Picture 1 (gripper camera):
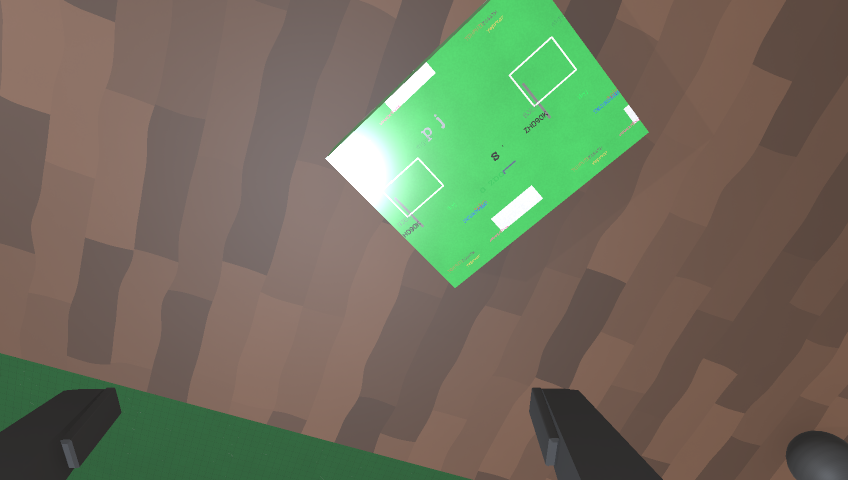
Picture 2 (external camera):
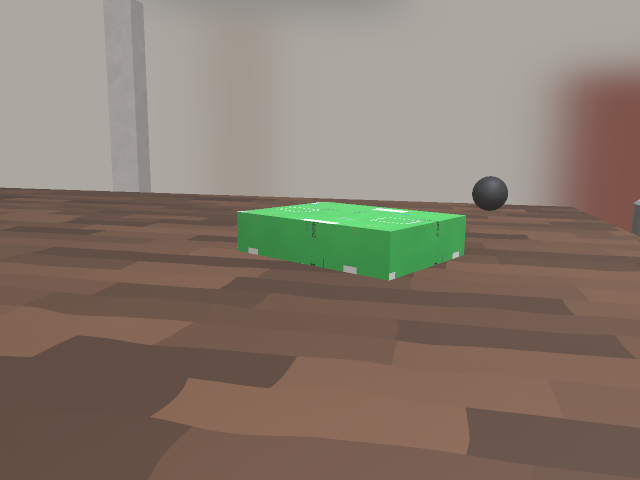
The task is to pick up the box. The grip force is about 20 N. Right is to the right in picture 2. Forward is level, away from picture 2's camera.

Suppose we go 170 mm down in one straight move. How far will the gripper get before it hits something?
About 158 mm
